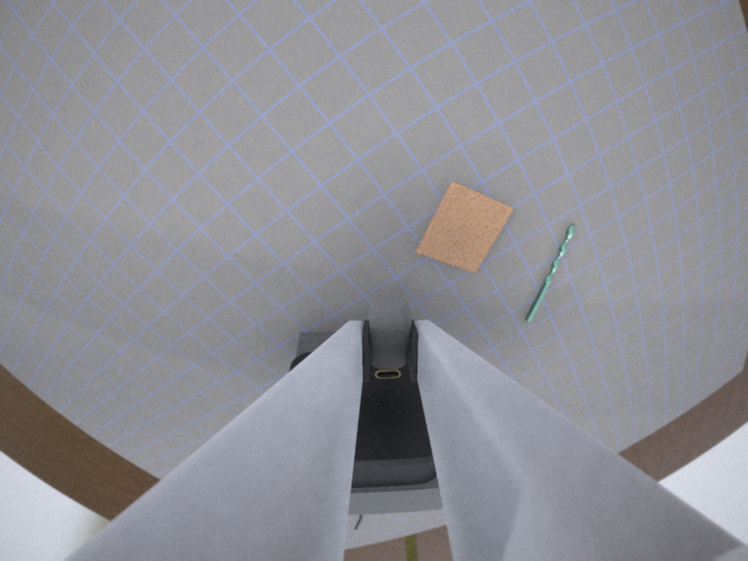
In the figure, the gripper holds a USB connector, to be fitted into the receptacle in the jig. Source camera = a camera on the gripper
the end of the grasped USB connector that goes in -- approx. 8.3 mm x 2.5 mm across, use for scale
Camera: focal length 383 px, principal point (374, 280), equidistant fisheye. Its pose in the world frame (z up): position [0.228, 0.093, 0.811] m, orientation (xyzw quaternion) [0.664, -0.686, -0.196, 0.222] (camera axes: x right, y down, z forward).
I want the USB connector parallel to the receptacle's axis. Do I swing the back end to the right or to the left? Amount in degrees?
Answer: Left, 1°

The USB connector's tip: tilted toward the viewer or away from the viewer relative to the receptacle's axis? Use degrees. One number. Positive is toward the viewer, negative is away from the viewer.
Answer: -14

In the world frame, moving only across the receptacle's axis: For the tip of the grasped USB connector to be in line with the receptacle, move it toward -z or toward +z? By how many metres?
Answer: +z, 0.0007 m

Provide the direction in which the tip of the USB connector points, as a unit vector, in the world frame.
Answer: [-0.97, 0.00, -0.24]

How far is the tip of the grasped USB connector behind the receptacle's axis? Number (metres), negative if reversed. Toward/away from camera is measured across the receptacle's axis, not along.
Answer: 0.0007

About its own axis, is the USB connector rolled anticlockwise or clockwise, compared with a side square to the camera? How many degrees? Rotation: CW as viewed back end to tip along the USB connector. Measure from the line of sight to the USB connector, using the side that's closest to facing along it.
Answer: Anticlockwise, 3°

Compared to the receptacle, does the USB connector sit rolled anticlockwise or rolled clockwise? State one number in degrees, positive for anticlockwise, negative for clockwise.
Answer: -3

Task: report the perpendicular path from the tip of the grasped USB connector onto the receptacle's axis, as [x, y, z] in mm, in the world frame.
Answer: [0.0, 0.0, 0.7]

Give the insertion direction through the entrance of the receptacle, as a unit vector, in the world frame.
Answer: [-1.00, 0.01, 0.00]

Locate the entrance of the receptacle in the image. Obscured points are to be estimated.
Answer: (387, 374)

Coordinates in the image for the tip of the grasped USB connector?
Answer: (387, 368)

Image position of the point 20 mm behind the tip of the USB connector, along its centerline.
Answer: (389, 340)

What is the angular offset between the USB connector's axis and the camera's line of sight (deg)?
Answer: 28°

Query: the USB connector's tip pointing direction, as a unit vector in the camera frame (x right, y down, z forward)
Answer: [0.01, 0.66, 0.75]

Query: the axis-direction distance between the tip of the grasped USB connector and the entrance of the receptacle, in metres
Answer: 0.0026 m

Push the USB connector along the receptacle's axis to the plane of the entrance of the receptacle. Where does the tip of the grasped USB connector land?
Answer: (387, 372)

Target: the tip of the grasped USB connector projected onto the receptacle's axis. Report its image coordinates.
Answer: (388, 369)

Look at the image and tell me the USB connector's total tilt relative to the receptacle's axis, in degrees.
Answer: 14°

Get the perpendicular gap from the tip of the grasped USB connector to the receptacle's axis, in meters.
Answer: 0.0007 m
